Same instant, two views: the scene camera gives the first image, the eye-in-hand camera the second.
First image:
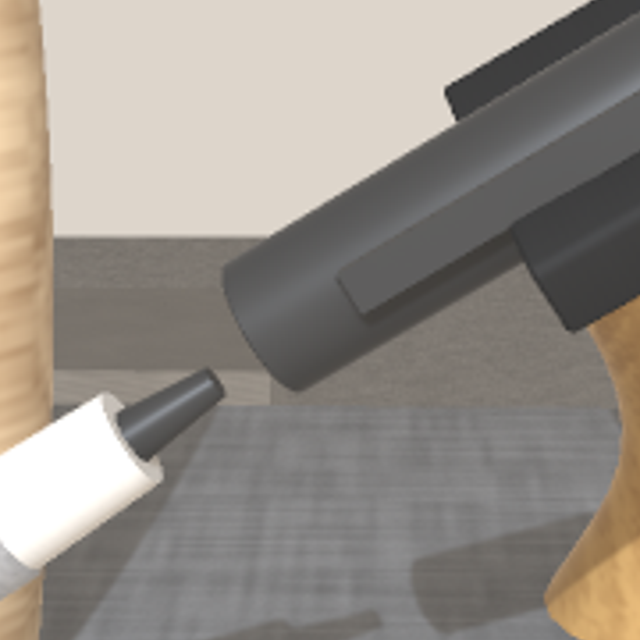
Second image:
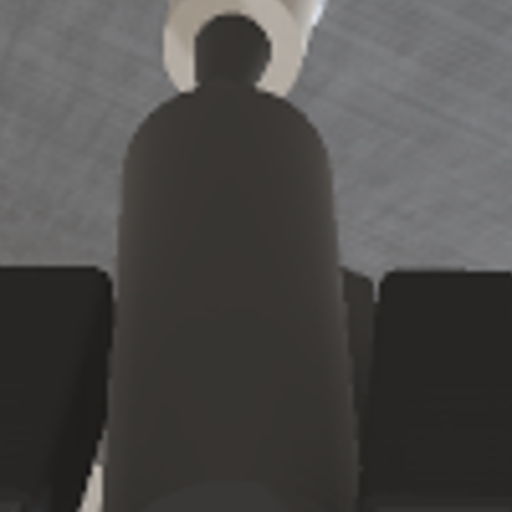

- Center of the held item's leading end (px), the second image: (227, 179)
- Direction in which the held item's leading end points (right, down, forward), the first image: [-0.83, 0.51, 0.24]
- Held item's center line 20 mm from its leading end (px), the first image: (438, 223)
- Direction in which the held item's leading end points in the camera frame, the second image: [-0.06, -0.48, 0.88]
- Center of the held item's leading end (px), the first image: (262, 328)
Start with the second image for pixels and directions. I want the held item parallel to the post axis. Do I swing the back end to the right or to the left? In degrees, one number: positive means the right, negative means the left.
-5.0
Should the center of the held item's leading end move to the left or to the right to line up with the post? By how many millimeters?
1.5 mm left
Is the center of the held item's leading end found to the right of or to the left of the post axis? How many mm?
1.5 mm right
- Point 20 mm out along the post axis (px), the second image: (195, 216)
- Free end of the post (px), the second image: (221, 100)
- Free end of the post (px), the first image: (216, 382)
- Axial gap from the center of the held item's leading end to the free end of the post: 7.2 mm
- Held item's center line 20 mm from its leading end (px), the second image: (229, 308)
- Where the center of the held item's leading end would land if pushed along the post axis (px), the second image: (235, 139)
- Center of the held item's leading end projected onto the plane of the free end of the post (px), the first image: (201, 369)
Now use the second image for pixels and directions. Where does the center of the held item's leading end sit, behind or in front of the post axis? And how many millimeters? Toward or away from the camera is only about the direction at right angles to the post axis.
2.6 mm behind
